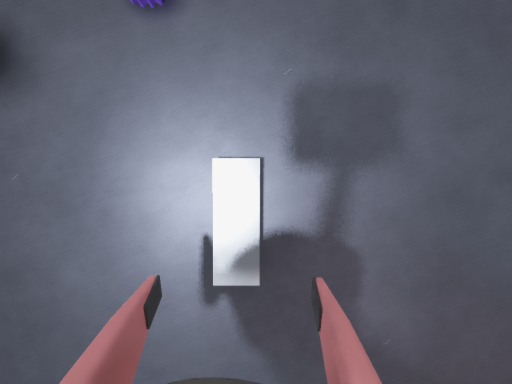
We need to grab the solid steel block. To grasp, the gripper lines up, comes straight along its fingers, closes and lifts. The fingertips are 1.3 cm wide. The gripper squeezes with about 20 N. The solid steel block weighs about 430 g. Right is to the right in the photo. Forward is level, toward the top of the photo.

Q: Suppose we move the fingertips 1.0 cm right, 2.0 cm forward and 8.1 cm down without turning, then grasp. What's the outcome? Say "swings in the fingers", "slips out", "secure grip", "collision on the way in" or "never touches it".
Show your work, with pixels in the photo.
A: Open fingertips: [205, 222] and [307, 223]
Their height above the table: 0.8 cm
Way in: clear.
The fingers overlap it by 1.4 cm from their tips.
Width at the pads: 3.1 cm
Once gripped, the pads press on it head-on.
Weight: about 430 g
Center of mass: [237, 220]
The pads can hold that.
Answer: secure grip
